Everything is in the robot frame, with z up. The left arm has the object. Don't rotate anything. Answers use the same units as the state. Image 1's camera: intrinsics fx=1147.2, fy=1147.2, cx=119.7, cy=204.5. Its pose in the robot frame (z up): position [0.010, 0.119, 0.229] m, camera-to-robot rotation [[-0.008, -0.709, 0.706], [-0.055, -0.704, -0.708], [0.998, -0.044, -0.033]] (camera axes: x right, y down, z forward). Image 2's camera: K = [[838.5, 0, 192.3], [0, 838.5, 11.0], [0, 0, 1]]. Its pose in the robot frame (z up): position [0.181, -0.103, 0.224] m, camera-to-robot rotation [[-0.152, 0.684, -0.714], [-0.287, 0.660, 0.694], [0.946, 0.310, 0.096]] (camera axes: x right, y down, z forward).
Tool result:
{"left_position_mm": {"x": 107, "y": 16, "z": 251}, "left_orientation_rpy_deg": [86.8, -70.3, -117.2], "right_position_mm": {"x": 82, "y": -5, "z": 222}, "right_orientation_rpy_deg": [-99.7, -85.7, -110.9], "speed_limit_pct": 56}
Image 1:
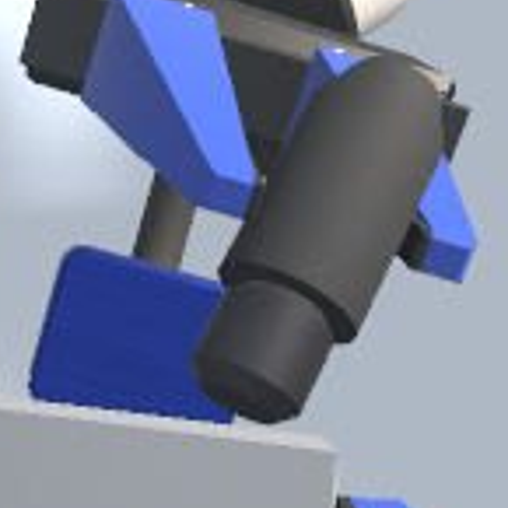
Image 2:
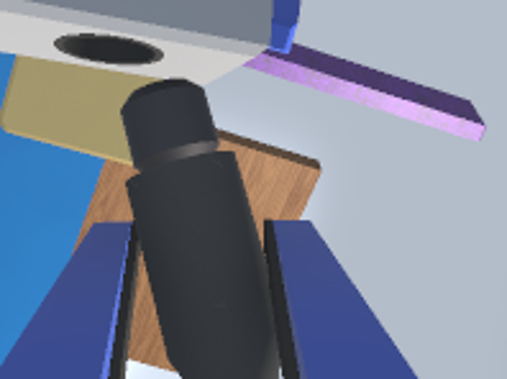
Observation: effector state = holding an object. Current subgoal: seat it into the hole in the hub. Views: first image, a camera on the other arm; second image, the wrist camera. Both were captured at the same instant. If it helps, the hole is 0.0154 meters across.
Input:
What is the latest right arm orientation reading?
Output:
[-99.7, -85.7, -110.9]
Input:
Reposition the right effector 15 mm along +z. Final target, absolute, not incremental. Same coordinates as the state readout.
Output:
{"x": 82, "y": -5, "z": 237}
